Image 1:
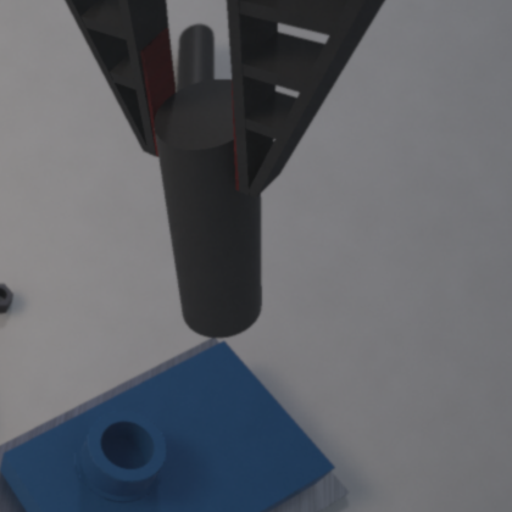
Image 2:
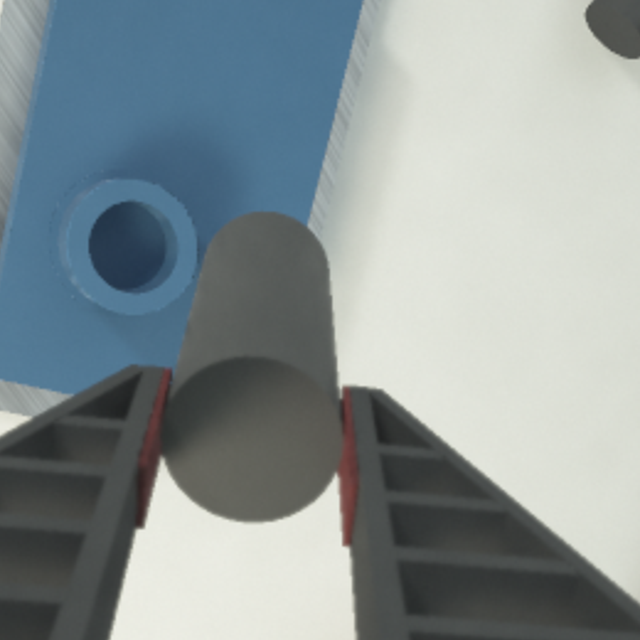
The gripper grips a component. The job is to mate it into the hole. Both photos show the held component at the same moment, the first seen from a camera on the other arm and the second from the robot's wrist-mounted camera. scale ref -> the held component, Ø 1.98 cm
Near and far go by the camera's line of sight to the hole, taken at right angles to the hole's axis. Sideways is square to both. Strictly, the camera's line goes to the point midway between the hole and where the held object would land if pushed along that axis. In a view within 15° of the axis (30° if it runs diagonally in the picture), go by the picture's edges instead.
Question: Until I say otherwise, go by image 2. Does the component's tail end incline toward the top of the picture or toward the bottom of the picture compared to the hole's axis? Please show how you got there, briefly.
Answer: Tip at (266, 275)
50 mm back along its center line: (255, 398)
If it were straight, that would be at (386, 302)
The difference has a component of 93.9 px toward the bottom of the picture
At about 8.58 px/mm, that's 93.9 / 8.58 = 10.9 mm
Its tail end leans asin(10.9 / 50) = 13° that way, so its tip points toward the top of the picture
So: down
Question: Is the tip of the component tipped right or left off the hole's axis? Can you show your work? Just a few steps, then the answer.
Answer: Tip at (266, 275)
50 mm back along its center line: (255, 398)
If it were straight, that would be at (386, 302)
The difference has a component of 121.8 px left
At about 8.07 px/mm, that's 121.8 / 8.07 = 15.1 mm
Its tail end leans asin(15.1 / 50) = 18° that way, so its tip points right
So: right
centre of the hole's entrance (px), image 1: (127, 444)
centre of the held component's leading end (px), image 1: (221, 307)
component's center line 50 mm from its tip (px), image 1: (209, 163)
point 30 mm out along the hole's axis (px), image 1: (148, 406)
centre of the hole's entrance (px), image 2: (134, 247)
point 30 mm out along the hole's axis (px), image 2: (160, 253)
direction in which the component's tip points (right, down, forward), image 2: [-0.04, -0.50, 0.87]
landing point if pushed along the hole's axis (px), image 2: (153, 250)
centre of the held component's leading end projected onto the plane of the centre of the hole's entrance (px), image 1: (135, 453)
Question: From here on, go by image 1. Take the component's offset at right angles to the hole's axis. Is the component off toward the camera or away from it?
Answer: toward
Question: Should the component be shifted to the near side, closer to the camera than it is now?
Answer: No
